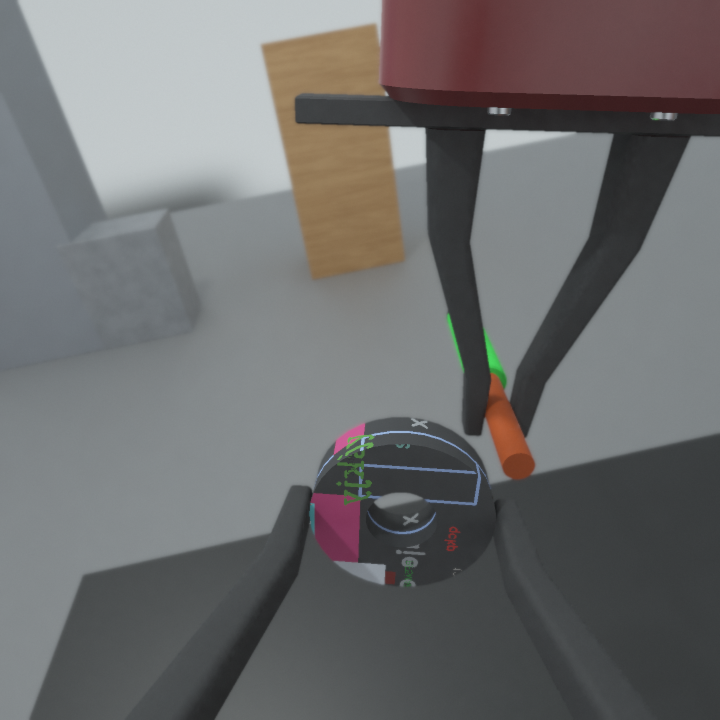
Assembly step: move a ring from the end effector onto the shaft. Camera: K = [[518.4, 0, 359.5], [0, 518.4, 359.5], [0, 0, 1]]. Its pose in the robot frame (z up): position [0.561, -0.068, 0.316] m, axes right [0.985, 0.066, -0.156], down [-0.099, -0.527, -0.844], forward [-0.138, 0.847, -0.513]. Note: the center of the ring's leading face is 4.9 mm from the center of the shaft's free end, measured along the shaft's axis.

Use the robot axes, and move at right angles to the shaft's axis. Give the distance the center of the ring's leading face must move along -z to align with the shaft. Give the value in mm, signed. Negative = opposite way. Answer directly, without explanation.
0
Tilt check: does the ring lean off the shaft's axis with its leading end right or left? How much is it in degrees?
1.8° right
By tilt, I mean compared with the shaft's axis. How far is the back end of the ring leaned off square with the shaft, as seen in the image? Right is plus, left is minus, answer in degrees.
-1.8°
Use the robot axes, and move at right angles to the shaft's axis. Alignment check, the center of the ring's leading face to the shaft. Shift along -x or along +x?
+x
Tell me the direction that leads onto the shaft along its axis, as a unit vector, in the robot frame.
[-0.04, 0.99, -0.10]
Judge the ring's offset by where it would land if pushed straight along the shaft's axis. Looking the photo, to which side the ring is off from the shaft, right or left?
Left
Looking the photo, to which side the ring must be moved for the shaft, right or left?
Right
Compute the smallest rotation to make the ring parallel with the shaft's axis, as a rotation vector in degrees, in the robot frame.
[0, 0, 2]
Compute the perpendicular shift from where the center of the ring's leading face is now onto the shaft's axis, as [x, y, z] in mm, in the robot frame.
[32.5, 1.4, -0.2]
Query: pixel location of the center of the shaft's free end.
[518, 466]
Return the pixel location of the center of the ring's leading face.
[401, 489]
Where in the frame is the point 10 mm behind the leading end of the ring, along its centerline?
[401, 515]
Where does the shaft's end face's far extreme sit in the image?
[520, 479]
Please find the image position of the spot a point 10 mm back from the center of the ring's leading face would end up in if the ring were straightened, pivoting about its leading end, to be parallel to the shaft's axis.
[402, 515]
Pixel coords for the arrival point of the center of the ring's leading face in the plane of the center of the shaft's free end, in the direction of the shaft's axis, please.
[400, 477]
